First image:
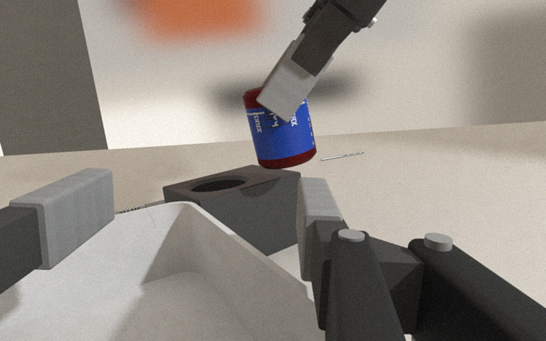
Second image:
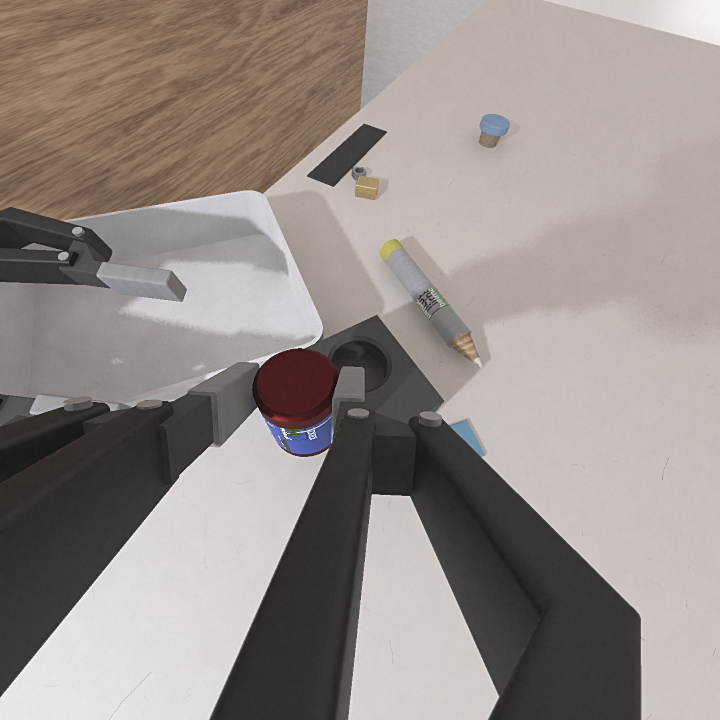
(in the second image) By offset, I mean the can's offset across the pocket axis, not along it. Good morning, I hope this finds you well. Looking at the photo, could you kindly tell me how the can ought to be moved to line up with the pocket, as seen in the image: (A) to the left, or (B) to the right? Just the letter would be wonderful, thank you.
B

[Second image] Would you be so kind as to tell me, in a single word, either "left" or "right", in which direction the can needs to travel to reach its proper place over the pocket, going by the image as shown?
right

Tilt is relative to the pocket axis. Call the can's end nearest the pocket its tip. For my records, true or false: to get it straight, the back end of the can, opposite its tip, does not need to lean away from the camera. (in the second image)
True

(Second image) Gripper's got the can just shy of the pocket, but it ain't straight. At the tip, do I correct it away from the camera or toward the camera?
Away

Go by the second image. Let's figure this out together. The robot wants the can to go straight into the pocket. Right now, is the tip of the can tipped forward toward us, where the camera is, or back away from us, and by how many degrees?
Forward toward us, 6 degrees.

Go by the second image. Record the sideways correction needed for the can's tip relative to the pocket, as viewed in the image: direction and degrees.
Left, 4°

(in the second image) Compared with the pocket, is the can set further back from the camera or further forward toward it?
Further forward

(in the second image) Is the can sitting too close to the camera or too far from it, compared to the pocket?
Too close
